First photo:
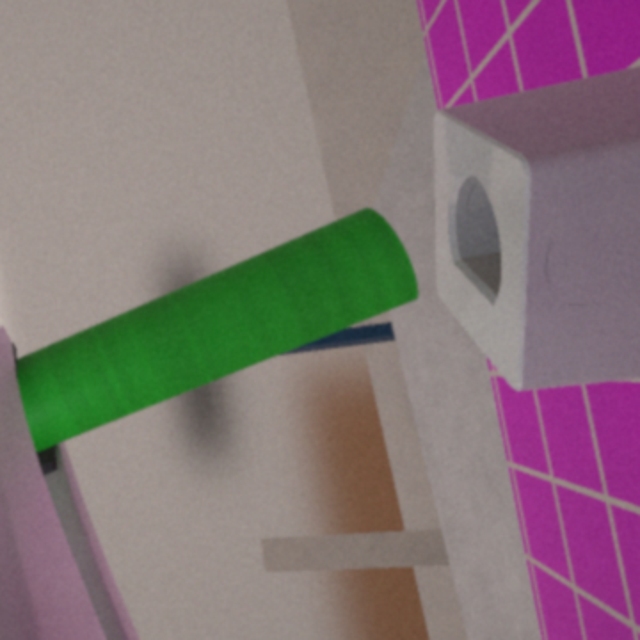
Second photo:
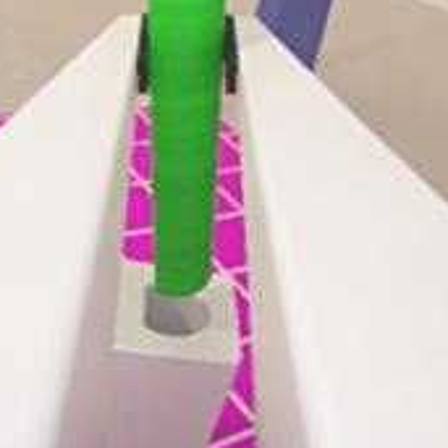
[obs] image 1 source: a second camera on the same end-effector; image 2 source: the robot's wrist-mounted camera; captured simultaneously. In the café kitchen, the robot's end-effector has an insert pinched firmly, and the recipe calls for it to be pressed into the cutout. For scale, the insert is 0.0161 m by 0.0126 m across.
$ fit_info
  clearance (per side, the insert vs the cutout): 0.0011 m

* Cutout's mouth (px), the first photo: (472, 241)
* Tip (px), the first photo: (387, 257)
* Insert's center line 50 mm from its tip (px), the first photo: (79, 385)
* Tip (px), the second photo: (176, 270)
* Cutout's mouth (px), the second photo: (171, 307)
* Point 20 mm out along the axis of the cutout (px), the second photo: (188, 242)
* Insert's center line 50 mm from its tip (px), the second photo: (177, 94)
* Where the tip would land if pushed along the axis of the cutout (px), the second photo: (168, 304)
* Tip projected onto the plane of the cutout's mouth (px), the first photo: (469, 243)

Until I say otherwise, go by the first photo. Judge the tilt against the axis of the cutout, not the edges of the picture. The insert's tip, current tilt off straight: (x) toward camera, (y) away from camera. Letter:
y

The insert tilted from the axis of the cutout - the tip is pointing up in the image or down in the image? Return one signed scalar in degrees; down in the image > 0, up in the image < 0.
-15

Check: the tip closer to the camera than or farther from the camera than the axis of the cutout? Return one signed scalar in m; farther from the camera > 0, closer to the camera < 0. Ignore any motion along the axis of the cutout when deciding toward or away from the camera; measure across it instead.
0.0013

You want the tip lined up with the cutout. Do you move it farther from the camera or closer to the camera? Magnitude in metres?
Closer, 0.0013 m
